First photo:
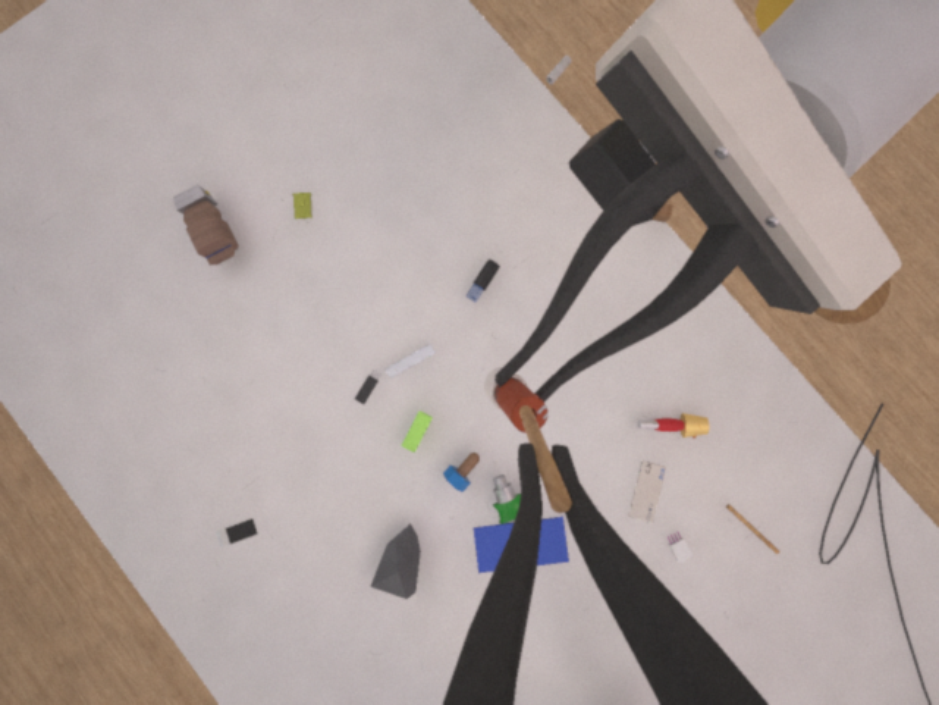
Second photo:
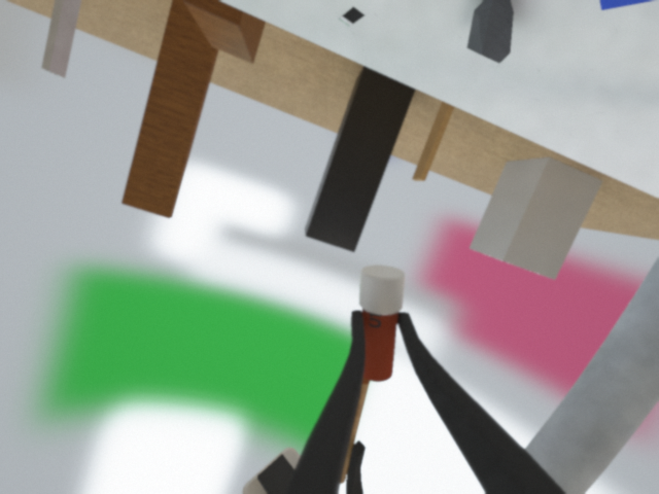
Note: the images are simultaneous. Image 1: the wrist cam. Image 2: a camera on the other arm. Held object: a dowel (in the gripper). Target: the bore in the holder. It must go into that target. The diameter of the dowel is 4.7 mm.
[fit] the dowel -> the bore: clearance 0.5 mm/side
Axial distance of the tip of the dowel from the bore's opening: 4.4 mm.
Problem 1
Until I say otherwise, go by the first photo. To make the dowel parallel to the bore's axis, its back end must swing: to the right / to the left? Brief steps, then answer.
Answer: Tip at (525, 411)
50 mm back along its center line: (550, 476)
If it were straight, that would be at (584, 476)
The difference has a component of 32.7 px to the left
At about 3.8 px/mm, that's 32.7 / 3.8 = 8.6 mm
Its back end leans asin(8.6 / 50) = 10° that way, so its tip points to the right
So: right
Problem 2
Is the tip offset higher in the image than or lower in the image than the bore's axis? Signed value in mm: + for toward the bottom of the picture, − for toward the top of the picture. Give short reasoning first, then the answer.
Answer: Tip at (525, 411), bore at (530, 415)
Gap along the axis ≈ 4.4 mm
Pushed straight in, it lands at (522, 407)
Its miss has a component of 7.8 px toward the top of the picture
Scale that way ≈ 2.55 px/mm
Offset = 7.8 / 2.55 = 3.1 mm
So: -3.1
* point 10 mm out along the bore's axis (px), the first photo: (538, 424)
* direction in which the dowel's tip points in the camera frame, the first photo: [-0.01, -0.17, 0.99]
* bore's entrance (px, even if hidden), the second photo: (375, 371)
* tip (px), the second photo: (364, 380)
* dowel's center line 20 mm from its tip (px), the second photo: (356, 415)
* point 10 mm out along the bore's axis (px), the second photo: (374, 391)
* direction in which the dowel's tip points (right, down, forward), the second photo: [0.16, -0.93, -0.32]
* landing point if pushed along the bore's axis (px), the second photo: (365, 371)
